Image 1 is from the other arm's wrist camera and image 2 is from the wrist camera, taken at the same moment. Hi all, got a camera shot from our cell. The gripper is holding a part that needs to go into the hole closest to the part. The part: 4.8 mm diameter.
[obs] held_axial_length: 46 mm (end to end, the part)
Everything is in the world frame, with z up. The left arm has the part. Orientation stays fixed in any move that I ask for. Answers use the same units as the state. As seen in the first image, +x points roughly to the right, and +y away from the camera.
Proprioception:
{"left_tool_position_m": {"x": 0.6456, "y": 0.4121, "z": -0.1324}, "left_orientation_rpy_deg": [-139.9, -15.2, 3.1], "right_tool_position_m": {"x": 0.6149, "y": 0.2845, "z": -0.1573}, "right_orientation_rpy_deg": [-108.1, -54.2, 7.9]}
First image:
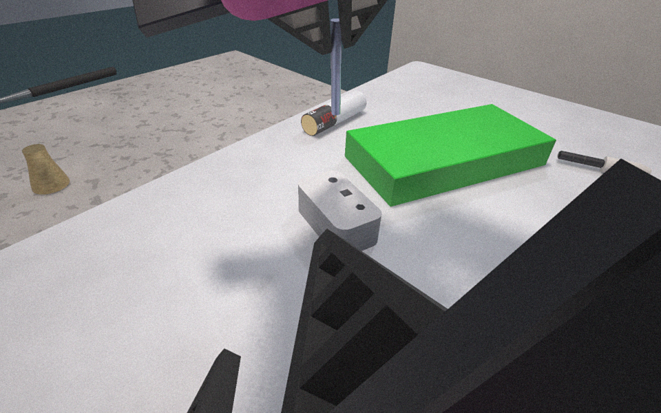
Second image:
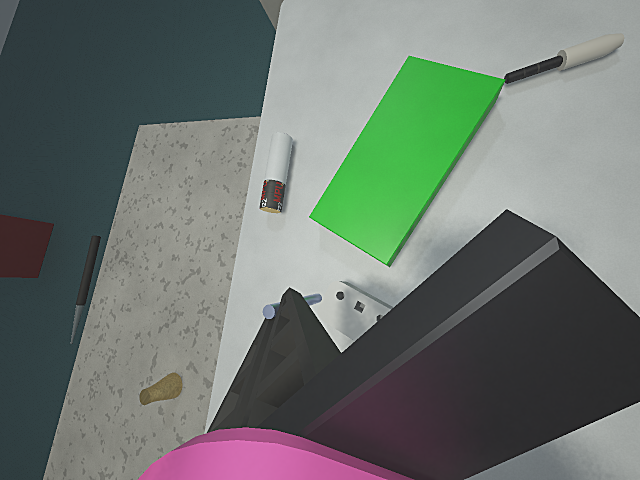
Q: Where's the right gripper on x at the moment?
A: 0.6149 m
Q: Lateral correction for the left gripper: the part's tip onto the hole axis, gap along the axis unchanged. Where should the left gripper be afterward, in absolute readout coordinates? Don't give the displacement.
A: {"x": 0.6456, "y": 0.4119, "z": -0.1324}
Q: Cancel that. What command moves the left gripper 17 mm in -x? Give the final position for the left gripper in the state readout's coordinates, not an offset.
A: {"x": 0.6286, "y": 0.4121, "z": -0.1324}
